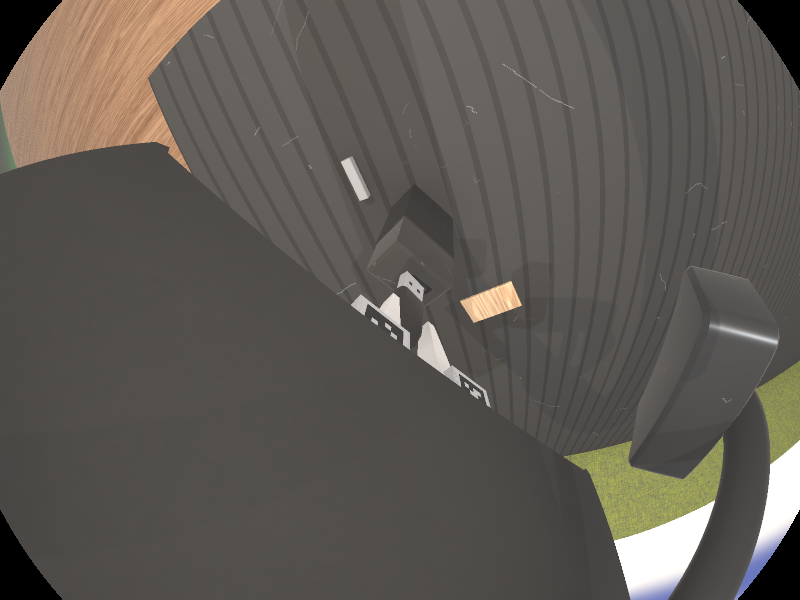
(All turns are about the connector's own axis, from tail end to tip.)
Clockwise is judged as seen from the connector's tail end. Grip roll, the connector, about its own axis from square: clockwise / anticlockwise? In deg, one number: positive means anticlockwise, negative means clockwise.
-8
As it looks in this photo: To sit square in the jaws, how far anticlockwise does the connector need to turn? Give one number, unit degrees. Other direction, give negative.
8
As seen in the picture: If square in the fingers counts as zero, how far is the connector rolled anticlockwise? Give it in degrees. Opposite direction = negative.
-8
